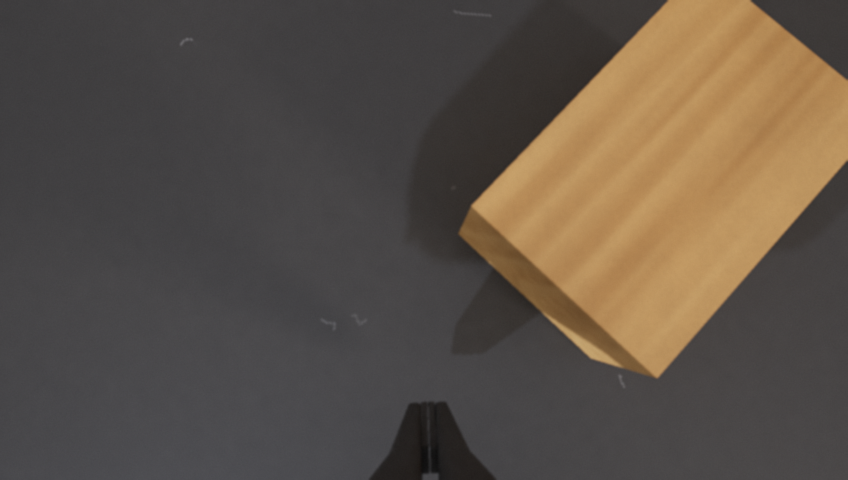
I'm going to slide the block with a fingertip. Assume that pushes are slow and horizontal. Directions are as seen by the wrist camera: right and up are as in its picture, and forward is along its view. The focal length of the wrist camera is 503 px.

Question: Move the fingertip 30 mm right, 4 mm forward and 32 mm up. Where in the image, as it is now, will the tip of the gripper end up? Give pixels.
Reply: (558, 270)

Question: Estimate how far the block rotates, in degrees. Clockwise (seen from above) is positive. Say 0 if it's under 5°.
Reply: 0

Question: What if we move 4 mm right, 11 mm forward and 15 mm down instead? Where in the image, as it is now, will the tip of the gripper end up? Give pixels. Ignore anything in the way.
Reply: (444, 458)
